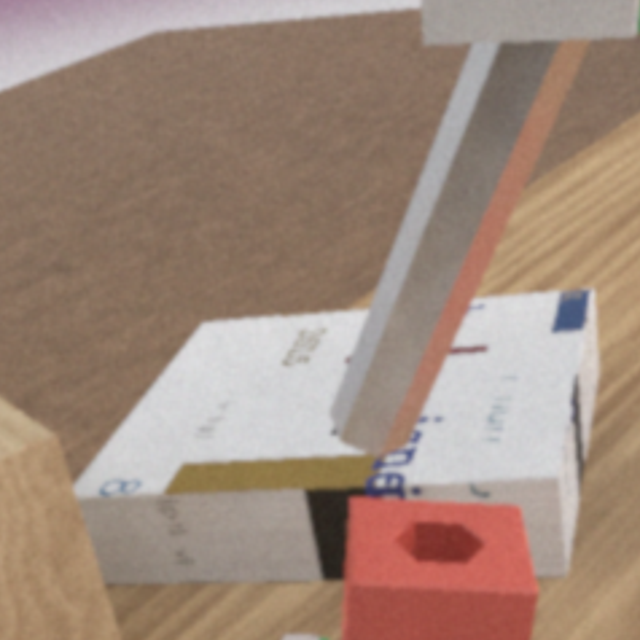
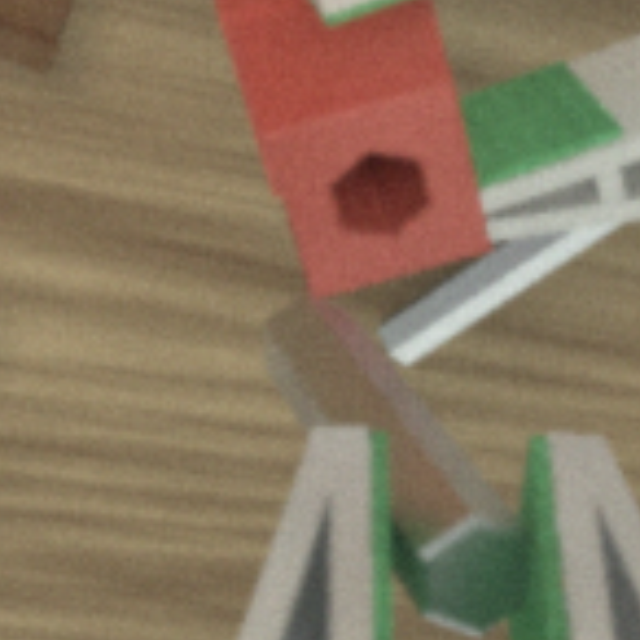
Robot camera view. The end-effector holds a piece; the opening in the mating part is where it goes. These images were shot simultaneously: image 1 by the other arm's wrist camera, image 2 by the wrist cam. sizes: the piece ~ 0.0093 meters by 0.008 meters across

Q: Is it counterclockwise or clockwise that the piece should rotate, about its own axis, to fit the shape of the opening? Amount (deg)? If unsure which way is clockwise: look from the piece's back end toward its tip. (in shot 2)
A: 13° counterclockwise

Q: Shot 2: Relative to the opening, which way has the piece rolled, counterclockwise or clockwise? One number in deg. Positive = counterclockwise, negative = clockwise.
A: -13

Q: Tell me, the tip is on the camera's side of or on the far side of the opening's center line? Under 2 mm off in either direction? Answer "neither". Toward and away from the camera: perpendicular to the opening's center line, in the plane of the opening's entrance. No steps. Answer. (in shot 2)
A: Far side

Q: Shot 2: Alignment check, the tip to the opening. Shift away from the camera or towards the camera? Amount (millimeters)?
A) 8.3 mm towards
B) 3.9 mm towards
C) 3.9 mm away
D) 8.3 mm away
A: A

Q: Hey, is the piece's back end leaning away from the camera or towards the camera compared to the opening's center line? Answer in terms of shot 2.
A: Towards

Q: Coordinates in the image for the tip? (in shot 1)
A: (366, 433)

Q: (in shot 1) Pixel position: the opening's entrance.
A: (439, 540)

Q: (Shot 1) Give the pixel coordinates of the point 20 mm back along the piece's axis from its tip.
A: (432, 276)

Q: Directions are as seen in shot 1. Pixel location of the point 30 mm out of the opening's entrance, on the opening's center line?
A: (471, 263)

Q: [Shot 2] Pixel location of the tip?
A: (306, 338)

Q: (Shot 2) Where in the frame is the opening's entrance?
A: (380, 196)

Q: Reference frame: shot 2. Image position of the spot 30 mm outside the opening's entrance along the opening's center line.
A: (440, 389)

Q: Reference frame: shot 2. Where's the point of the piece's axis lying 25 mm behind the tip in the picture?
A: (372, 431)

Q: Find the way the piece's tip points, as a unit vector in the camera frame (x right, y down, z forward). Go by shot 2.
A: [-0.17, -0.33, 0.93]

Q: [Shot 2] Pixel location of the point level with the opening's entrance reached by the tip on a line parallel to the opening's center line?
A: (296, 295)

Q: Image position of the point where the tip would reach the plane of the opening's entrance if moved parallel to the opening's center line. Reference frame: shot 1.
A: (362, 490)

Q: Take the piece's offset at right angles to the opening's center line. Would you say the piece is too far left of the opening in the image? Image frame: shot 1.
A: Yes

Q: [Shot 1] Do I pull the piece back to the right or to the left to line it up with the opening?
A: right

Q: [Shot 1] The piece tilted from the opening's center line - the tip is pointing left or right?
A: Left

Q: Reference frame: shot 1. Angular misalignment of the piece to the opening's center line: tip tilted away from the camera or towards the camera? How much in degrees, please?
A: 8° away

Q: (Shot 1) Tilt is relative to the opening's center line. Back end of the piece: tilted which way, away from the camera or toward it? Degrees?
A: Toward the camera, 8°
